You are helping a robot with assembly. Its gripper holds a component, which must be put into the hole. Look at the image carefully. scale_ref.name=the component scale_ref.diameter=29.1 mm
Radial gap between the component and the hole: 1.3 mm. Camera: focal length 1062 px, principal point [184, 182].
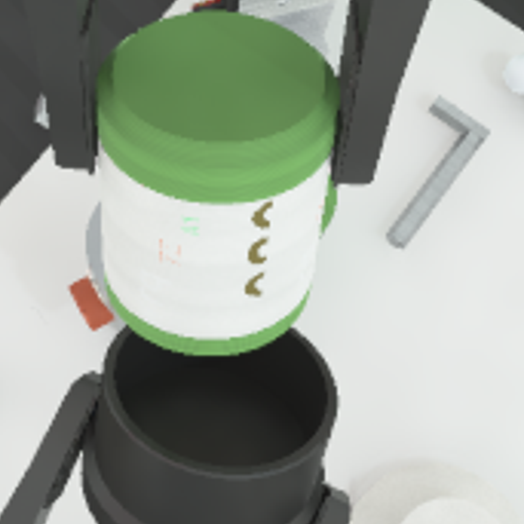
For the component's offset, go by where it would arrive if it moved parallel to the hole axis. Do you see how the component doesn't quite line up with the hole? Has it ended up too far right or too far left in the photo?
It's ended up too far left.
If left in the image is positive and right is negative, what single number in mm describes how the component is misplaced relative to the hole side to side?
+5 mm
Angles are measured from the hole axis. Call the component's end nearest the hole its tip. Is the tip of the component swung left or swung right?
It's swung right.
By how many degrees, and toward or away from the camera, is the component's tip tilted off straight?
8 degrees, away from the camera.
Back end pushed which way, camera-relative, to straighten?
Away from the camera.
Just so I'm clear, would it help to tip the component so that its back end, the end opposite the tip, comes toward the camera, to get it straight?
No
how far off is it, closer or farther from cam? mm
farther, 4 mm
